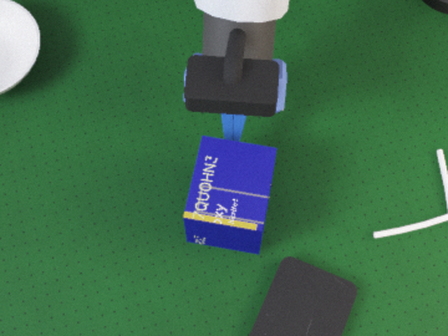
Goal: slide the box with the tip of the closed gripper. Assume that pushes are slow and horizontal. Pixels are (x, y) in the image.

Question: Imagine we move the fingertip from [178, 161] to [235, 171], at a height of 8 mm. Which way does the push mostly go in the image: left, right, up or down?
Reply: right

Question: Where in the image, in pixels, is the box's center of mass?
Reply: [231, 195]

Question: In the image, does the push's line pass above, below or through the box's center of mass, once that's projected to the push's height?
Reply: Above it

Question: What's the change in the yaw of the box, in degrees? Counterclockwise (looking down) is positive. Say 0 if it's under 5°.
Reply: -29
